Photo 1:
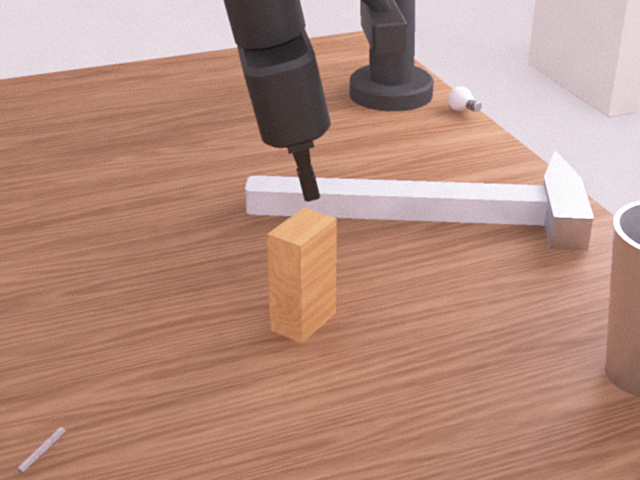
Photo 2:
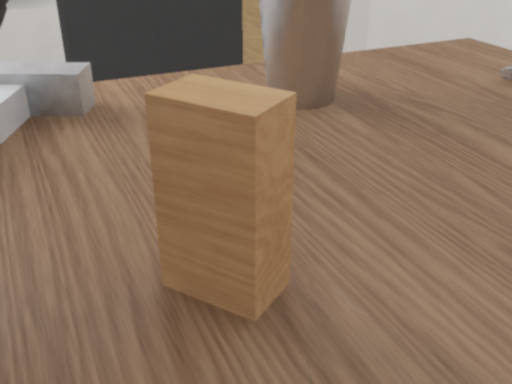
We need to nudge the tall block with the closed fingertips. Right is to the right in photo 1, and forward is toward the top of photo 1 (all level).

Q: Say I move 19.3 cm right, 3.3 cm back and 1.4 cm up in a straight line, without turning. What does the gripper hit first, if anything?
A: Nothing
